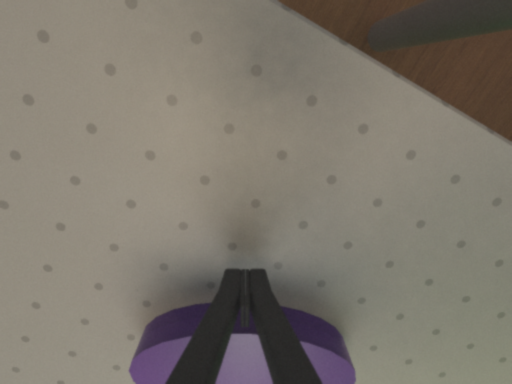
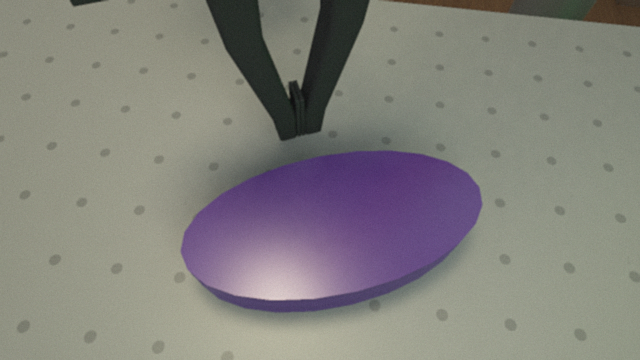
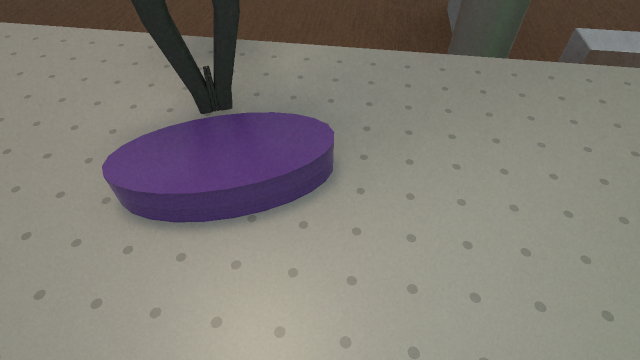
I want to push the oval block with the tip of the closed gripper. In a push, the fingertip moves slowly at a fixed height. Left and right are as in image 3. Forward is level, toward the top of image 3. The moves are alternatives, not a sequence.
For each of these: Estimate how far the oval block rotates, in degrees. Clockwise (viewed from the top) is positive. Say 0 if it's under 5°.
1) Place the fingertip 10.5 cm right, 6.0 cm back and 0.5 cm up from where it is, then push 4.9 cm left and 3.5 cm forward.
-25
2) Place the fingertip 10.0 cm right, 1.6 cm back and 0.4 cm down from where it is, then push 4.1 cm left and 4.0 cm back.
16
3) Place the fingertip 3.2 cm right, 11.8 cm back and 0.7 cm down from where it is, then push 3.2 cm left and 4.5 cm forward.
18
